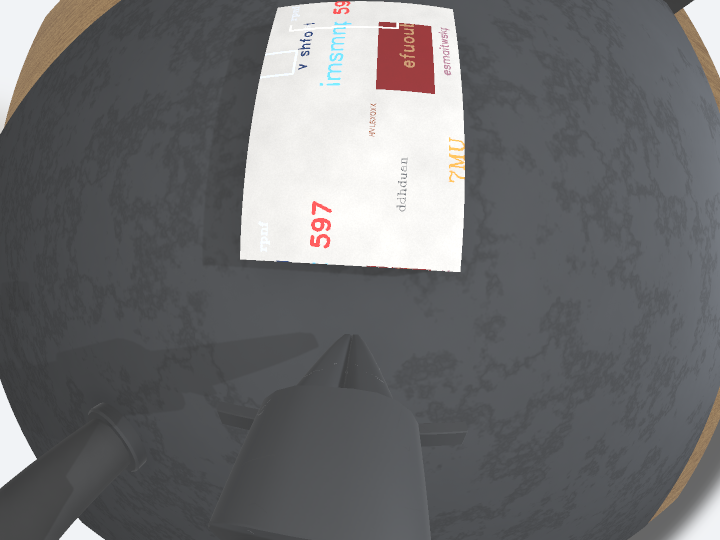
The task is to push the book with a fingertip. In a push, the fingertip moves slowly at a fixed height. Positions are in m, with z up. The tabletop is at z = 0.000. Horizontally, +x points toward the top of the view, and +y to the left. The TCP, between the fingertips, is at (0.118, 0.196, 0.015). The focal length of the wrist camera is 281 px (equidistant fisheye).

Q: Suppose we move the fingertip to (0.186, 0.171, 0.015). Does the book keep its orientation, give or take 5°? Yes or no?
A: No
